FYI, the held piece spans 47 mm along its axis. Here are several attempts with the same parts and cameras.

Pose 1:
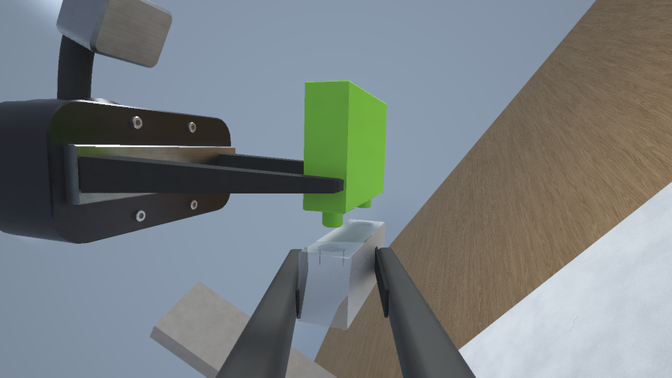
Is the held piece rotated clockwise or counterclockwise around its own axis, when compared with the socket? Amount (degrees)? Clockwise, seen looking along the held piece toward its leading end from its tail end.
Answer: 0°
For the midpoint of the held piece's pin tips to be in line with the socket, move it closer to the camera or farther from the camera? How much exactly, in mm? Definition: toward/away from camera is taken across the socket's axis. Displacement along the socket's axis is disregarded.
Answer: 0 mm
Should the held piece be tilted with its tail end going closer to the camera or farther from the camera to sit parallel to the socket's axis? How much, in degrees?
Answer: 0°
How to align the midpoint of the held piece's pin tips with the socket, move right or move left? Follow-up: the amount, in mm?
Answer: 0 mm
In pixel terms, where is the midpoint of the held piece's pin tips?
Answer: (350, 215)
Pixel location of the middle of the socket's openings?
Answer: (349, 234)

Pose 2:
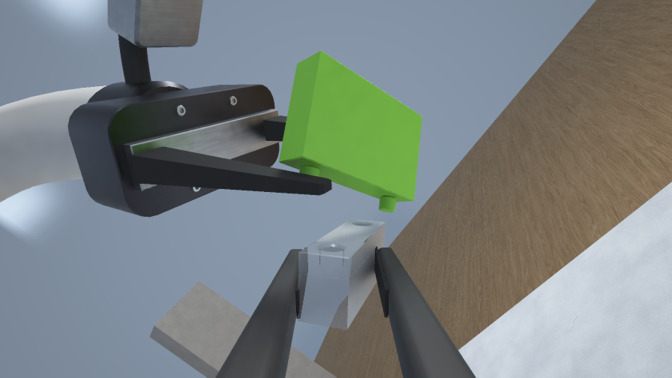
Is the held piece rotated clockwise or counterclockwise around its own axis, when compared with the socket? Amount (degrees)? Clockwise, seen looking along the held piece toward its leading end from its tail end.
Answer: Clockwise, 31°
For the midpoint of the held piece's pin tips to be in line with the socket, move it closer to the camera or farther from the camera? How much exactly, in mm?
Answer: 0 mm
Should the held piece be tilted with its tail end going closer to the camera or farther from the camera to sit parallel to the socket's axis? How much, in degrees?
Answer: Closer, 20°
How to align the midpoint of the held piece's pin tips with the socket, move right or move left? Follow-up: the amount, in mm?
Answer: 0 mm
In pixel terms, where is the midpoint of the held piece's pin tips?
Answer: (350, 198)
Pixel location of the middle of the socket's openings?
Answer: (349, 234)

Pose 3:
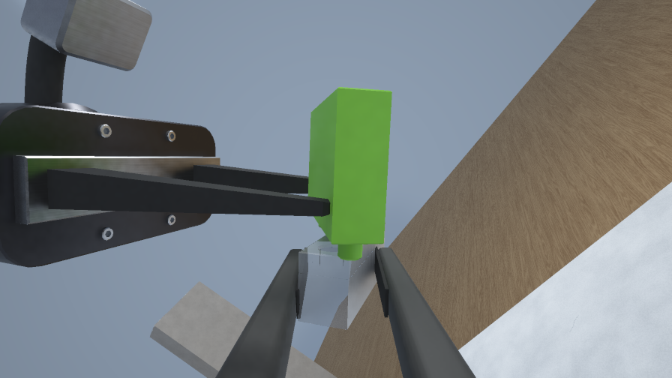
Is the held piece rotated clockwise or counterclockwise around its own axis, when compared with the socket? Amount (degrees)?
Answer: Counterclockwise, 28°
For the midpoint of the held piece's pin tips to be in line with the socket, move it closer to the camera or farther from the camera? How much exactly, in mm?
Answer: Farther, 19 mm
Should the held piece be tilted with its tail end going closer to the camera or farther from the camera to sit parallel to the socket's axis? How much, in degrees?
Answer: Closer, 1°
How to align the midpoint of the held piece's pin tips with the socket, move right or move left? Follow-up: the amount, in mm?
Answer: Right, 5 mm
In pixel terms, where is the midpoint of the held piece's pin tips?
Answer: (336, 239)
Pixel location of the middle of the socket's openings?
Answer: (349, 234)

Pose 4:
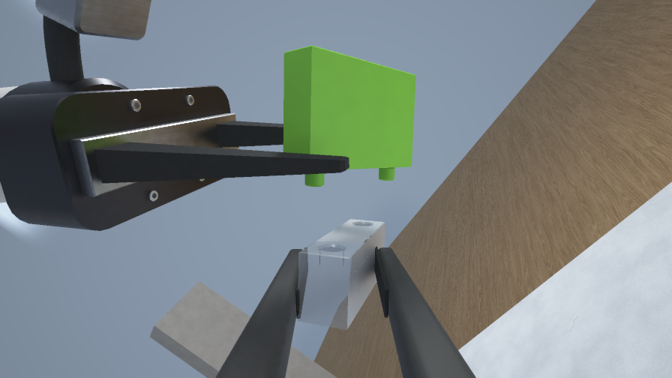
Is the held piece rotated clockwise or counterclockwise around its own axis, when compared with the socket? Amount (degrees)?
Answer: Clockwise, 26°
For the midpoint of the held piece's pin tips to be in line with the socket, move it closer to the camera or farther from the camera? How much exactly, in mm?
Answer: Closer, 6 mm
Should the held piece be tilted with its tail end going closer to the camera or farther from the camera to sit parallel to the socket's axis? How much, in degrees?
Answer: 0°
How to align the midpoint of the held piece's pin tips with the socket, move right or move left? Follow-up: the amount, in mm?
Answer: Left, 1 mm
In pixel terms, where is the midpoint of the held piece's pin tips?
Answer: (354, 182)
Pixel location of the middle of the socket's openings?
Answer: (349, 234)

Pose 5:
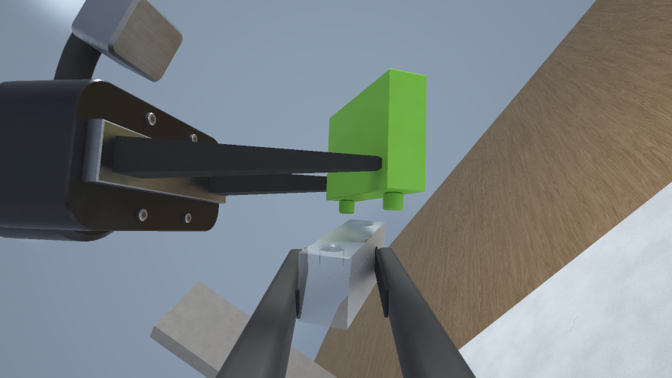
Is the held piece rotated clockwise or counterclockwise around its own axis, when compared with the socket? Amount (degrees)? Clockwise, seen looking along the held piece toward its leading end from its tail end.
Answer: Counterclockwise, 38°
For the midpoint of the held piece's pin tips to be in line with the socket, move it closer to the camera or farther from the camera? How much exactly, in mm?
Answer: Closer, 3 mm
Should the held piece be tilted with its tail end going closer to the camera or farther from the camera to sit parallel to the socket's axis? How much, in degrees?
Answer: Closer, 13°
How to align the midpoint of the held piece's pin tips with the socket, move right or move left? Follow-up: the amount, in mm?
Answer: Left, 7 mm
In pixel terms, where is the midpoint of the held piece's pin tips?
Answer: (366, 212)
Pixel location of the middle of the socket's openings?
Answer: (349, 234)

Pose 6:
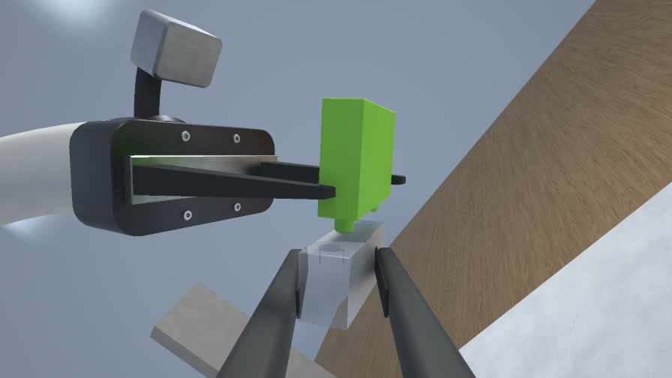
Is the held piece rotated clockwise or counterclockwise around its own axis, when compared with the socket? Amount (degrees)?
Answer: 0°
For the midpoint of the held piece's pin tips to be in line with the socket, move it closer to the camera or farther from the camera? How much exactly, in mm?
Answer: Closer, 9 mm
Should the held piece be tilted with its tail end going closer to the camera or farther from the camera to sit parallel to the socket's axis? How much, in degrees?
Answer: Farther, 2°
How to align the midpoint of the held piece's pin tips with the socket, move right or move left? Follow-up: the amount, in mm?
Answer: Left, 4 mm
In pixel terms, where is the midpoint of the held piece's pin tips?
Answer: (359, 219)
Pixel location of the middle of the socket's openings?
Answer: (349, 234)

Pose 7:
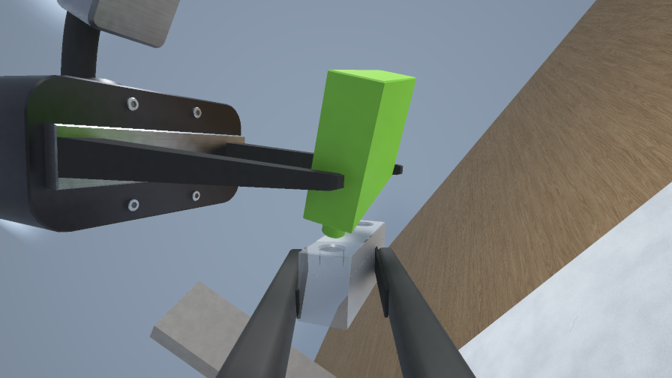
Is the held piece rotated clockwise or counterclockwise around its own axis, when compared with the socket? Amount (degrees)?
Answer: Counterclockwise, 1°
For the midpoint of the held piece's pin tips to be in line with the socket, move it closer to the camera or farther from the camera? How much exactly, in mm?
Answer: Farther, 15 mm
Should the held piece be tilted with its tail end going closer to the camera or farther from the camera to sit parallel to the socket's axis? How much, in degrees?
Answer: Farther, 14°
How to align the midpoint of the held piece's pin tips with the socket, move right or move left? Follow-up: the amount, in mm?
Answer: Left, 1 mm
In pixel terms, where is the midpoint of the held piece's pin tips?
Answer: (352, 209)
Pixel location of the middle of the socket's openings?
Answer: (349, 234)

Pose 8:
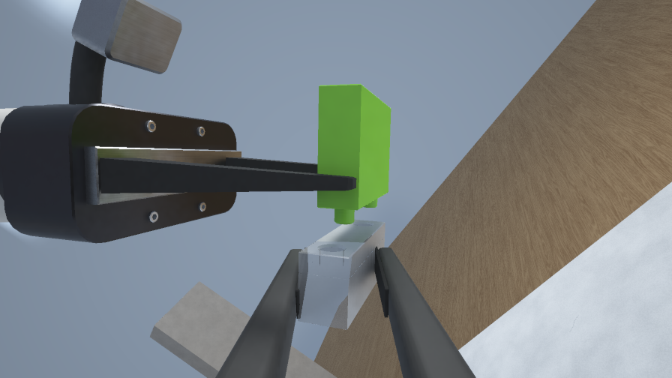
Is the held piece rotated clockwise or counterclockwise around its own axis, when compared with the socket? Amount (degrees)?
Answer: Counterclockwise, 1°
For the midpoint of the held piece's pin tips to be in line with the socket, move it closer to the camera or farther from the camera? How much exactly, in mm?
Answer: Closer, 6 mm
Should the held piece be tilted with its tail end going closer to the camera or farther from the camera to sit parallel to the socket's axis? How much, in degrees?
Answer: Closer, 1°
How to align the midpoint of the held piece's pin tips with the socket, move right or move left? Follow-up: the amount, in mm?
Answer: Left, 3 mm
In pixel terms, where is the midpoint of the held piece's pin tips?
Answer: (358, 213)
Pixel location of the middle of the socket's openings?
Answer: (349, 234)
